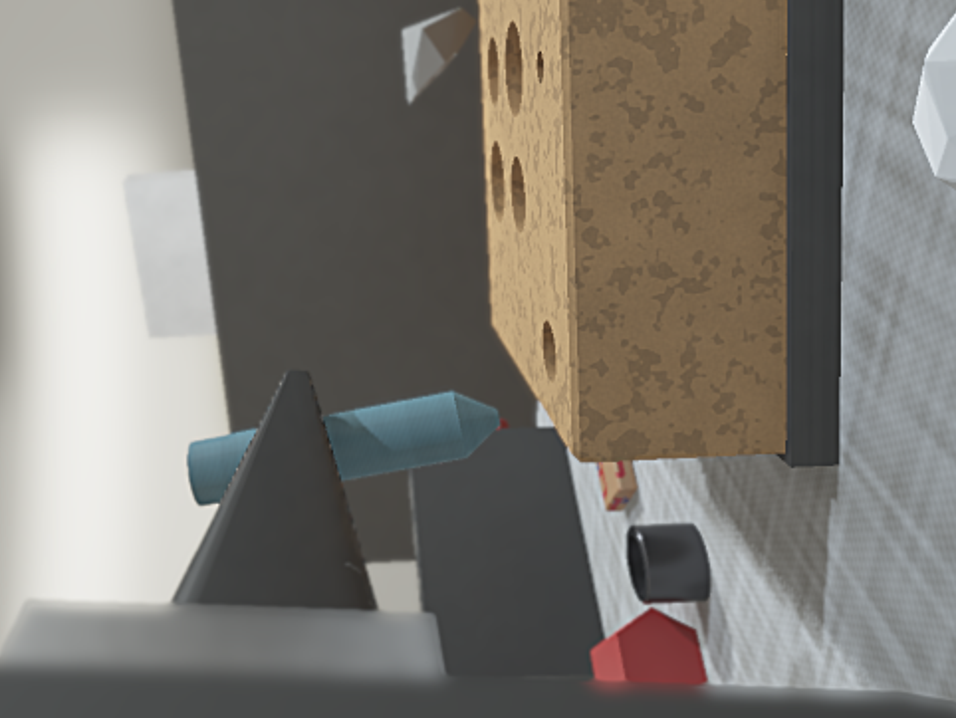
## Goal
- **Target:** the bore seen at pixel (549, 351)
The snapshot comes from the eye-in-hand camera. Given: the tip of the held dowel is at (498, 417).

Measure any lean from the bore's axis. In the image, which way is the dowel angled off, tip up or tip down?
Tip up

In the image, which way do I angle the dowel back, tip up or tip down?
Tip down

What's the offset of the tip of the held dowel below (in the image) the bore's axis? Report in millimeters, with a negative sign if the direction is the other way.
11.0

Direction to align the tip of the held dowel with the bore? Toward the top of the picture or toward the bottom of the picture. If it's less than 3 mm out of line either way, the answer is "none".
up

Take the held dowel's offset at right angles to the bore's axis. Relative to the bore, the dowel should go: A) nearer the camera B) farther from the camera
B

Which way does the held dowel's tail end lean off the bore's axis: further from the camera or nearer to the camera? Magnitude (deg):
further, 5°
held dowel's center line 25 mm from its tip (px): (356, 443)
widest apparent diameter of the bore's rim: 63 px
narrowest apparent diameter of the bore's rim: 13 px
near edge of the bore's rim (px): (555, 350)
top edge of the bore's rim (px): (546, 320)
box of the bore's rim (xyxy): [542, 320, 556, 383]
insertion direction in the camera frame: [1.00, -0.06, -0.03]
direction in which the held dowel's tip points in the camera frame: [0.98, -0.20, -0.08]
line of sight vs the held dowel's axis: 87°
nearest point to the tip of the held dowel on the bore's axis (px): (484, 354)
